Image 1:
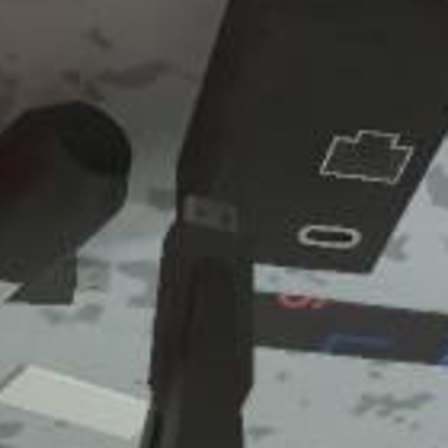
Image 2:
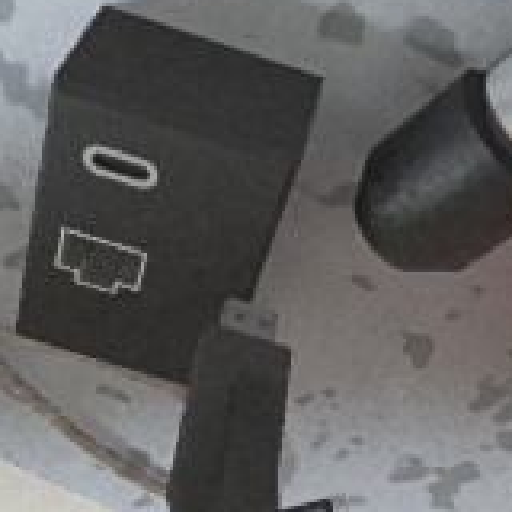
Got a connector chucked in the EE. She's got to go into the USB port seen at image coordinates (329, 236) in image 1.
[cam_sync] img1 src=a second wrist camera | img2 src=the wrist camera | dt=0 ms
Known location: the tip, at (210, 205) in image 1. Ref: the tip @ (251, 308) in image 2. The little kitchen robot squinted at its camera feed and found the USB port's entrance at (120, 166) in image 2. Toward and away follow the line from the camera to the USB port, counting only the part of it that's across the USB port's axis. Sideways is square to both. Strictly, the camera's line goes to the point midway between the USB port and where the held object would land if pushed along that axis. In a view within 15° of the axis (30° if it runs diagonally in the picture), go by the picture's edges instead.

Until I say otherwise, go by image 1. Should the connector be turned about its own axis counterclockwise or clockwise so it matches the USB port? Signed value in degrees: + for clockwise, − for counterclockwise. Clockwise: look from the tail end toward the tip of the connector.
-6
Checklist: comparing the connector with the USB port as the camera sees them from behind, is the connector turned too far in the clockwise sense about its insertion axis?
Yes
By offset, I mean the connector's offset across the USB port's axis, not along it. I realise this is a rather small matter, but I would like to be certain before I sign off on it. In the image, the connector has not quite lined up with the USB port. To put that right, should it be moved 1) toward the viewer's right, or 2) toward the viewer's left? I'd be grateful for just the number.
1
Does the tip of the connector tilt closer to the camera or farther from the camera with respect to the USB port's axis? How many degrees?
3° farther
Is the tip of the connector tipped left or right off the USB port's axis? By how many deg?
4° right
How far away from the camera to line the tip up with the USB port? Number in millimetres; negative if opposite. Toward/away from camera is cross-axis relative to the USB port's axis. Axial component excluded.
20
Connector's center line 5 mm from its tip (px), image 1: (209, 229)
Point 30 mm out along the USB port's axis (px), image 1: (356, 394)
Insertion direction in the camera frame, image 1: [-0.12, -0.64, 0.76]
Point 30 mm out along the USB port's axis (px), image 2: (42, 315)
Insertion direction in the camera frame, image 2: [0.12, -0.58, 0.81]
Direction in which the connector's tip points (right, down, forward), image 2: [0.04, -0.63, 0.78]
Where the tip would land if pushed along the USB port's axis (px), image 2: (260, 275)
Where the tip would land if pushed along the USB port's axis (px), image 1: (209, 170)
